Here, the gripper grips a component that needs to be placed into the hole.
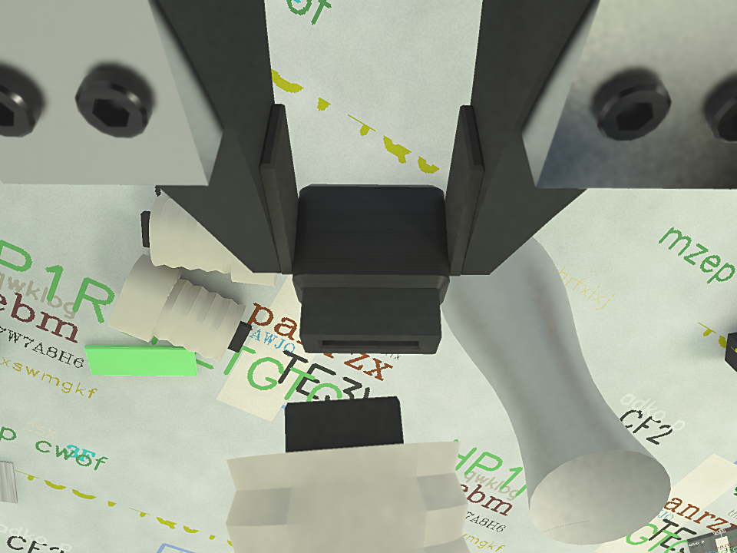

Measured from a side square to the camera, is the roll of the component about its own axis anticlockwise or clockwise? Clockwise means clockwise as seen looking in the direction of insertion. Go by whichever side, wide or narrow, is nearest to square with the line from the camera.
Clockwise
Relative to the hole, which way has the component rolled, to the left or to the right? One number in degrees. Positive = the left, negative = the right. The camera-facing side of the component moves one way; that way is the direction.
-7
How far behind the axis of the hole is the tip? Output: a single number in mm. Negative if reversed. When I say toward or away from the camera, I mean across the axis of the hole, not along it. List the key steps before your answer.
Tip at [341, 400], hole at [370, 344]
Gap along the axis ≈ 9.4 mm
Pushed straight in, it lands at [344, 326]
Its miss has a component of 17.7 px toward the viewer
Scale that way ≈ 2.49 px/mm
Offset = 17.7 / 2.49 = 7.1 mm
Answer: -7.1
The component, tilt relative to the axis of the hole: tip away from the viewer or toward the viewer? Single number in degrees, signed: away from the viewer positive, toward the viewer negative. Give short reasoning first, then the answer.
Tip at [341, 400]
10 mm back along its center line: [347, 490]
If it were straight, that would be at [339, 490]
The difference has a component of 0.6 px away from the viewer
At about 0.63 px/mm, that's 0.6 / 0.63 = 1.0 mm
Its tail end leans asin(1.0 / 10) = 6° that way, so its tip points toward the viewer
Answer: -6
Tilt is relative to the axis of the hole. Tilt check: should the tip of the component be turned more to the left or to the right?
right
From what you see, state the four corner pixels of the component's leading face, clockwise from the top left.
[287, 402], [396, 395], [392, 398], [287, 405]
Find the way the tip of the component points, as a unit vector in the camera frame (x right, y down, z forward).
[-0.08, -0.94, 0.34]
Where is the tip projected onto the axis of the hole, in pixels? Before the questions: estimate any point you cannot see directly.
[369, 413]
